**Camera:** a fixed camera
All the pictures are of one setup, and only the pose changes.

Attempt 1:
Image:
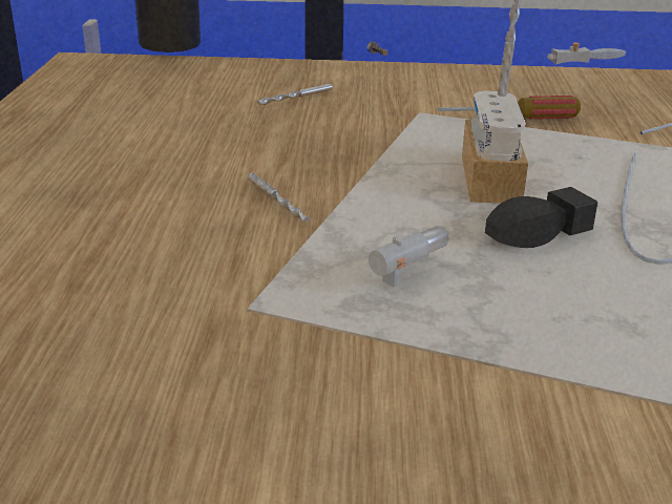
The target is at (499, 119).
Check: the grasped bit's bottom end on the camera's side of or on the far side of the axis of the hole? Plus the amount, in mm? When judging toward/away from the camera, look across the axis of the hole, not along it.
3.9 mm to the far side
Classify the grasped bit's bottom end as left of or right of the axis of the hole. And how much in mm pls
0.0 mm
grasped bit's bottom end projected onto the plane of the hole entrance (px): (499, 117)

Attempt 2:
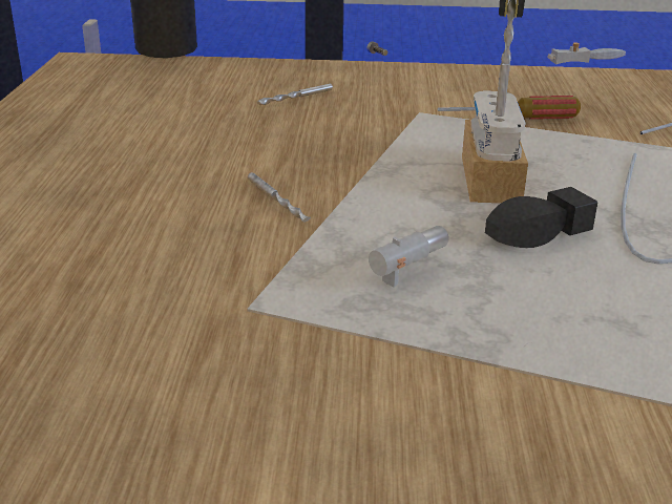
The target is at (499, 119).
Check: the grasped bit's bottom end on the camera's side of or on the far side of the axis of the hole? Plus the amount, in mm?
0.0 mm
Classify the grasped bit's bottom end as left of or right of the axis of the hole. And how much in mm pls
0.0 mm
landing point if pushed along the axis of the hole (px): (499, 119)

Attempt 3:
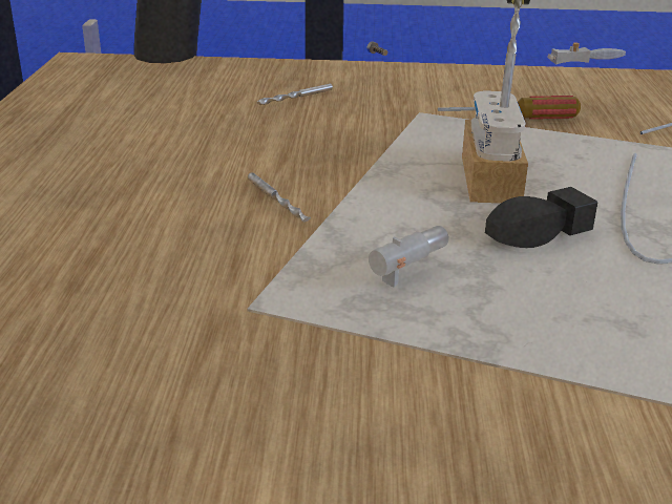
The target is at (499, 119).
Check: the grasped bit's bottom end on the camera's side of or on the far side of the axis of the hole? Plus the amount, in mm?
0.3 mm to the camera's side
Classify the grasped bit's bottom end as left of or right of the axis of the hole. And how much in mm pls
2.2 mm right
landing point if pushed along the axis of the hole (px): (502, 120)

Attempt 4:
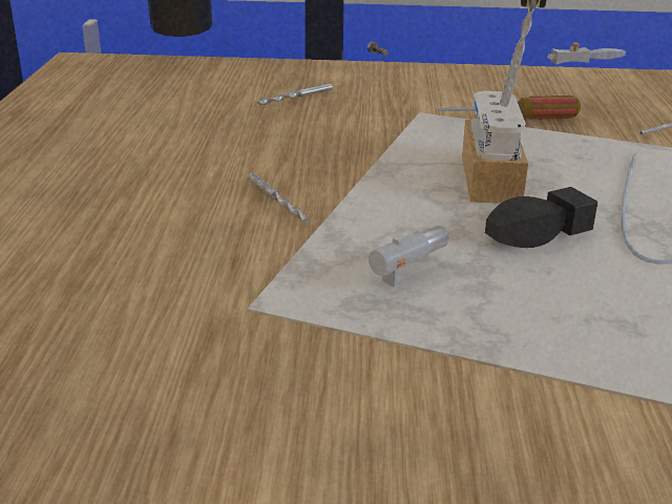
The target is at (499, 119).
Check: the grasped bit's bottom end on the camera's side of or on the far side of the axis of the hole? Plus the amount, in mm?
2.0 mm to the far side
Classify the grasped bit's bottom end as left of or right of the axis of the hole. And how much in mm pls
1.7 mm right
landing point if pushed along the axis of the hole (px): (501, 118)

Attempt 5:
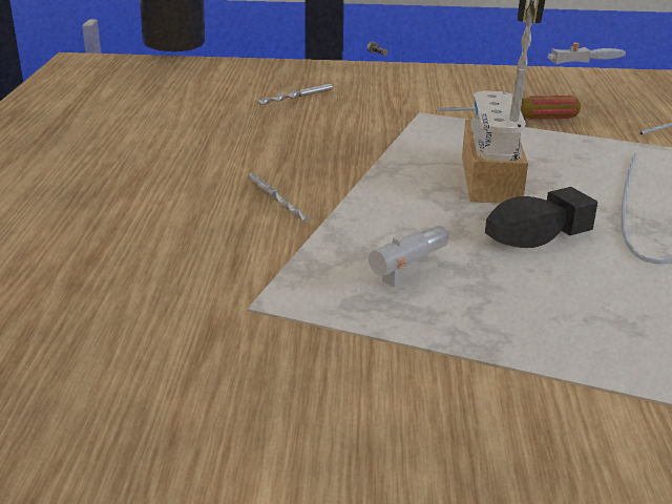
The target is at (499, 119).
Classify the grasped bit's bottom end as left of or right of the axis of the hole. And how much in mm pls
9.3 mm right
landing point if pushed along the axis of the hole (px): (513, 120)

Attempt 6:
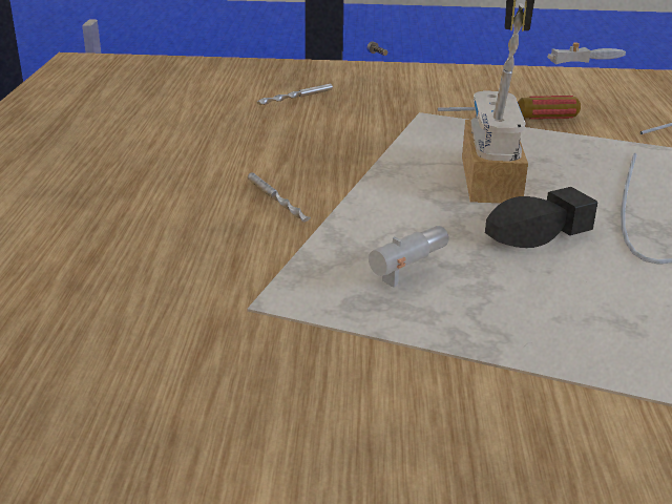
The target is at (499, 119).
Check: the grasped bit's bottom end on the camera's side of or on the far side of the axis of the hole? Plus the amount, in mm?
10.6 mm to the camera's side
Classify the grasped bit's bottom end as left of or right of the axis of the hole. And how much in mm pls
1.0 mm left
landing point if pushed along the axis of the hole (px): (496, 125)

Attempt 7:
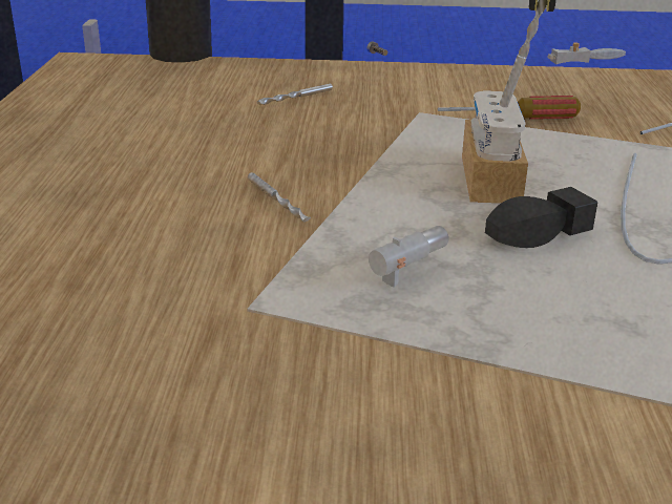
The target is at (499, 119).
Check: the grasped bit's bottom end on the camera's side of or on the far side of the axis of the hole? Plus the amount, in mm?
0.2 mm to the camera's side
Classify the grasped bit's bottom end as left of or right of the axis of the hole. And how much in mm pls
1.6 mm right
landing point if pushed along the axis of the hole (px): (501, 120)

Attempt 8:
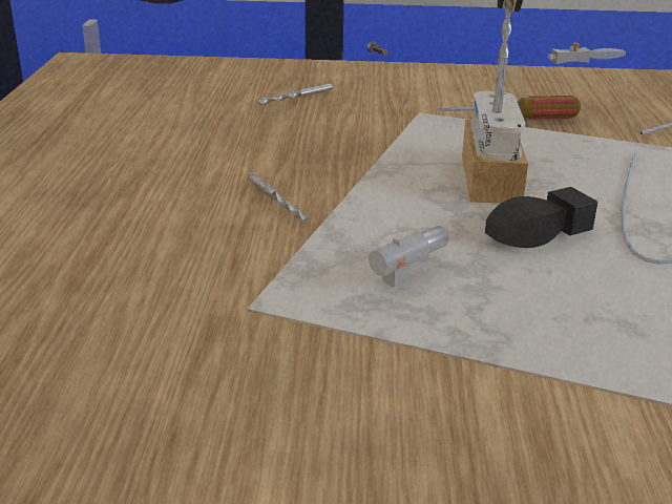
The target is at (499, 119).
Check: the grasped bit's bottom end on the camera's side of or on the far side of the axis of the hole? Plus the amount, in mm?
2.4 mm to the far side
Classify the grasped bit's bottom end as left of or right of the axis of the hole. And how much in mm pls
1.8 mm left
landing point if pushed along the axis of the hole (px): (496, 118)
